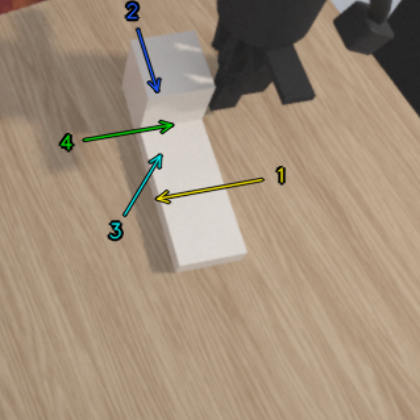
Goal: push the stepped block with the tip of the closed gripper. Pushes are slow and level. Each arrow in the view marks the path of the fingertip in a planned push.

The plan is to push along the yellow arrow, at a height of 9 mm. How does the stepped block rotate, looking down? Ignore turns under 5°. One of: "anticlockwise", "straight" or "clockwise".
clockwise
